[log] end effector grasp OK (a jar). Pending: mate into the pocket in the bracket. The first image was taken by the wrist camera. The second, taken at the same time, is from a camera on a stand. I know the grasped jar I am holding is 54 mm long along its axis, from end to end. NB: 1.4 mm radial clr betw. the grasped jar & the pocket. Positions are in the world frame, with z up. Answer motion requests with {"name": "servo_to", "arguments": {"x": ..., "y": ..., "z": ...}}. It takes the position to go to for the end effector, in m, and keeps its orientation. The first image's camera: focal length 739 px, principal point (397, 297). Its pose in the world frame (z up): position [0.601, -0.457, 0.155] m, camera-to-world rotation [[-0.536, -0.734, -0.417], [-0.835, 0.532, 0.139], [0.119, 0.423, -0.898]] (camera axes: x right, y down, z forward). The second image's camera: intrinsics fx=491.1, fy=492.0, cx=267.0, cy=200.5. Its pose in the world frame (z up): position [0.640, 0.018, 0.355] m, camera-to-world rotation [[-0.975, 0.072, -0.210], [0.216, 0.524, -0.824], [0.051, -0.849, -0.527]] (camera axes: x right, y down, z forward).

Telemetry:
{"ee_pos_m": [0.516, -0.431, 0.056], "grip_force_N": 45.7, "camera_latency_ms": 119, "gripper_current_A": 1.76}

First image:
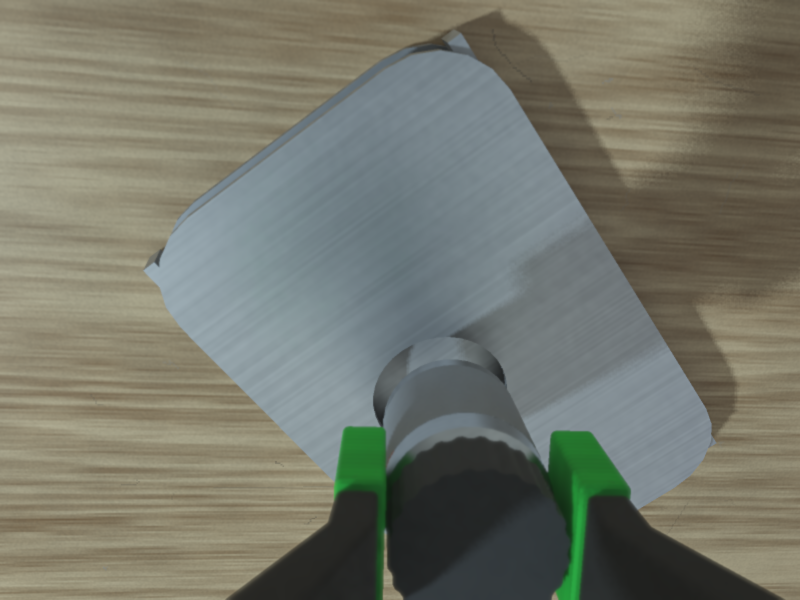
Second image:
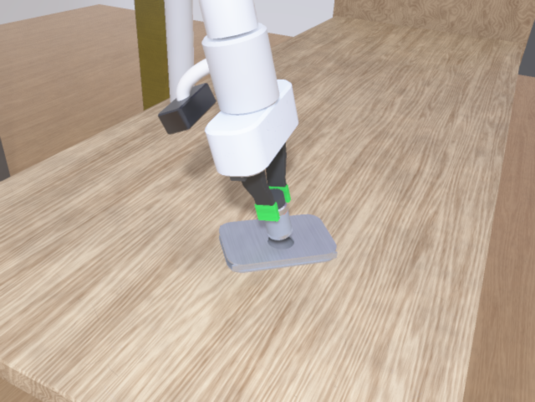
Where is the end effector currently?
[0.516, -0.431, 0.056]
